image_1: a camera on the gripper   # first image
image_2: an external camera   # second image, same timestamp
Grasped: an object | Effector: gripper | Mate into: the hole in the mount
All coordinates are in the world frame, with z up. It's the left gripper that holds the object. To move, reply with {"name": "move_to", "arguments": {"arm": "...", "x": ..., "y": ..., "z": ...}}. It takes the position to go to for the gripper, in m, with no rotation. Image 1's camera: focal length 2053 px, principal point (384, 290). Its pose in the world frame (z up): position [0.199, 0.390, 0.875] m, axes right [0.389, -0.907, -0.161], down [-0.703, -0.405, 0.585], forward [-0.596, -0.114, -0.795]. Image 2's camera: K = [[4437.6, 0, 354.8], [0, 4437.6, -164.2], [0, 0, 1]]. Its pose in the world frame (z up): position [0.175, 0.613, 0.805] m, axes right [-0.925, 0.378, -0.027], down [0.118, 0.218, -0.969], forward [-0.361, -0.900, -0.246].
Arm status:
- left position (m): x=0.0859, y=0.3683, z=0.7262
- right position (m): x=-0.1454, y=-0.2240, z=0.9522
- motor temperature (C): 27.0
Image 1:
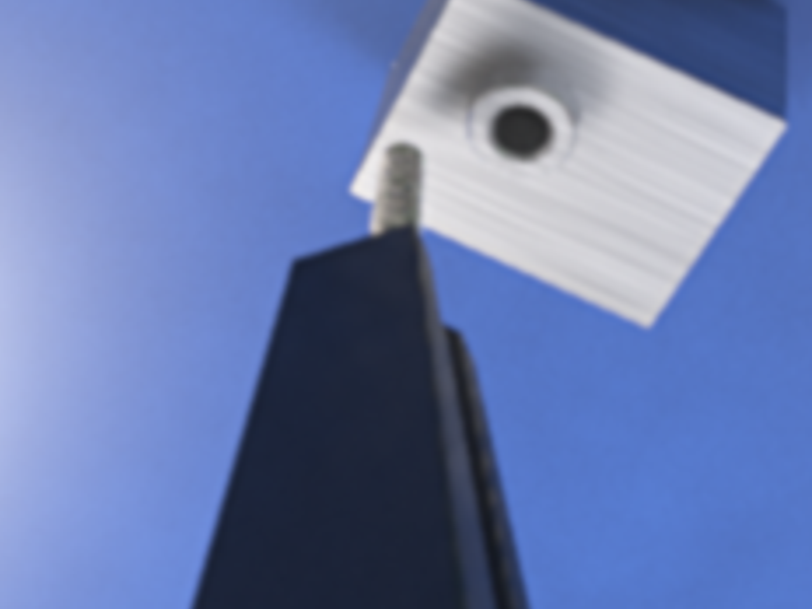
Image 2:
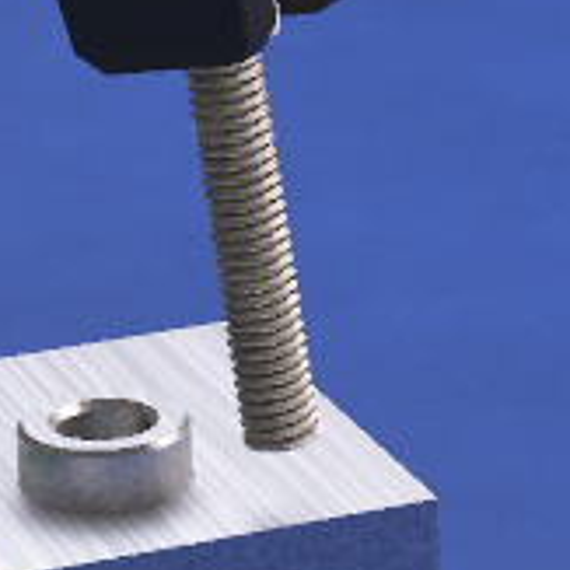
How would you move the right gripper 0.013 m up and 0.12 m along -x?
{"name": "move_to", "arguments": {"arm": "right", "x": -0.2654, "y": -0.2240, "z": 0.9652}}
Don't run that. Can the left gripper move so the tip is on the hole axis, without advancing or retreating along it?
{"name": "move_to", "arguments": {"arm": "left", "x": 0.0945, "y": 0.3591, "z": 0.7262}}
